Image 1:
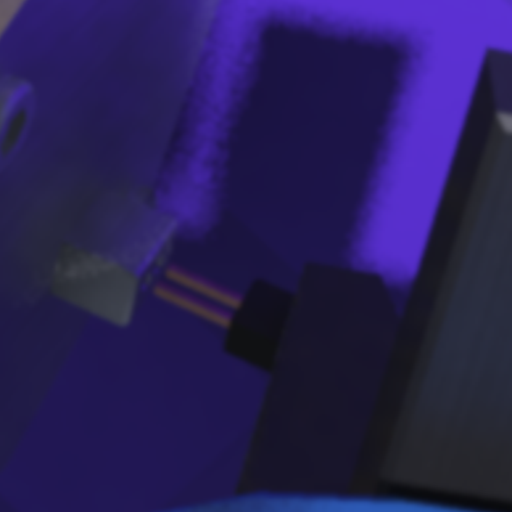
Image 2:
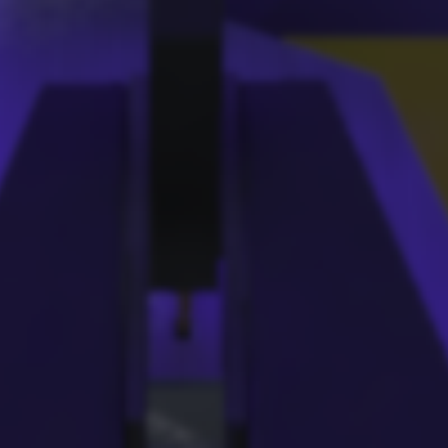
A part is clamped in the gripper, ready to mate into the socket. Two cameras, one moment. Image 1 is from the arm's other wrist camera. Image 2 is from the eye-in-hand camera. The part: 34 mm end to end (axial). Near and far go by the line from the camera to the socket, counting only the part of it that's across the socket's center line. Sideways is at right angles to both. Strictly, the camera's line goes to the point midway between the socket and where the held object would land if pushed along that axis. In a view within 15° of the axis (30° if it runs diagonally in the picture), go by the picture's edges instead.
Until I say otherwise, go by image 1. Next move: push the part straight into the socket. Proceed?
Yes. It's lined up and straight, so guide it straight in.
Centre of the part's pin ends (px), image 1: [162, 278]
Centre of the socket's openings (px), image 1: [152, 273]
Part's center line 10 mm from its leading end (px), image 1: [264, 325]
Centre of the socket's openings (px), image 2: [184, 306]
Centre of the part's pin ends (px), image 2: [184, 299]
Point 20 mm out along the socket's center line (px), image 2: [183, 133]
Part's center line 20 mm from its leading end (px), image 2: [184, 125]
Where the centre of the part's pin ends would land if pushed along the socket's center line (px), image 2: [184, 307]
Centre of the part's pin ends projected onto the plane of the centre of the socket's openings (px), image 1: [152, 273]
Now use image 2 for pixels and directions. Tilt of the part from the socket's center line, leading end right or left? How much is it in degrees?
0°
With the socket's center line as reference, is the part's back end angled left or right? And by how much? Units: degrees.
0°
